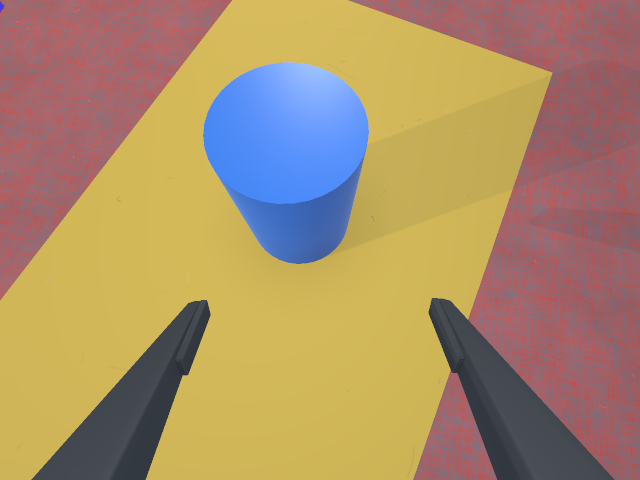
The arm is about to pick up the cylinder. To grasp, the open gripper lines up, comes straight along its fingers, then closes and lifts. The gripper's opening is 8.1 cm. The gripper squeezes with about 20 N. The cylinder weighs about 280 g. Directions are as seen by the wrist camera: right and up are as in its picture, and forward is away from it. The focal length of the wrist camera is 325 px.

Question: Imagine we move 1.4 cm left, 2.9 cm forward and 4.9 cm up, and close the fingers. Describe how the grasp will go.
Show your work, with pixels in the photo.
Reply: Open fingertips: [199, 185] and [377, 184]
Their height above the table: 6.8 cm
Way in: clear.
The fingers overlap it by 3.0 cm from their tips.
Width at the pads: 6.0 cm
Once gripped, the pads press on it about 20° from head-on.
Weight: about 280 g
Center of mass: [295, 184]
The pads can hold that.
Answer: It's held firmly, and lifts cleanly.

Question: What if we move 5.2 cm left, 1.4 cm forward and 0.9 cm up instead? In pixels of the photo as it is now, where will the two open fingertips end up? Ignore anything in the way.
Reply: [93, 278] and [291, 277]

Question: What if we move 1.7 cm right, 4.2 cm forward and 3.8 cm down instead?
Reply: [272, 366] and [435, 365]

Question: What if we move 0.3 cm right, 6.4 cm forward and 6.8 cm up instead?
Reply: [252, 163] and [395, 162]

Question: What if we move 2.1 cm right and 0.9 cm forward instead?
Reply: [269, 302] and [474, 300]

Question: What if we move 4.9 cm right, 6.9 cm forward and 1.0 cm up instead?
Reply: [335, 265] and [474, 264]

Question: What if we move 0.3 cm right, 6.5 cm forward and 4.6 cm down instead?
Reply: [253, 364] and [395, 363]

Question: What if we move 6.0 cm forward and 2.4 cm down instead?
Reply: [246, 328] and [393, 326]

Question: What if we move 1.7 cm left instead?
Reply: [164, 306] and [384, 305]
